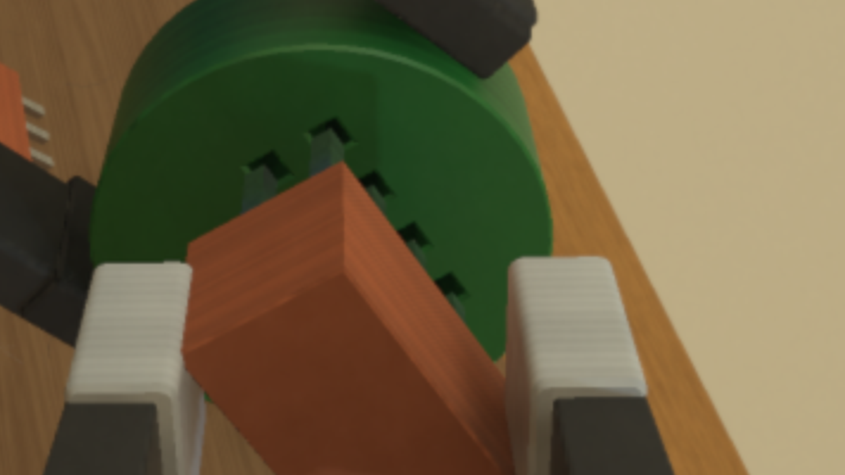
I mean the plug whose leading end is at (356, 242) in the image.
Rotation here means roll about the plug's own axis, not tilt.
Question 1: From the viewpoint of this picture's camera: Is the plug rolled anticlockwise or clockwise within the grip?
Anticlockwise
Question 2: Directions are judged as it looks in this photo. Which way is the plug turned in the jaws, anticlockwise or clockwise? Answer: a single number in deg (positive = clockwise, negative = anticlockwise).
-31
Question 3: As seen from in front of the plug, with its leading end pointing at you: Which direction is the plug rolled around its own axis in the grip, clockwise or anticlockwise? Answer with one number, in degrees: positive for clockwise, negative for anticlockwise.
31
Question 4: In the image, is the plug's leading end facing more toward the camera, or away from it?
Away
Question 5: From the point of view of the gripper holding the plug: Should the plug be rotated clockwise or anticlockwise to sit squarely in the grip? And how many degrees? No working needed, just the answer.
Clockwise, 31 degrees
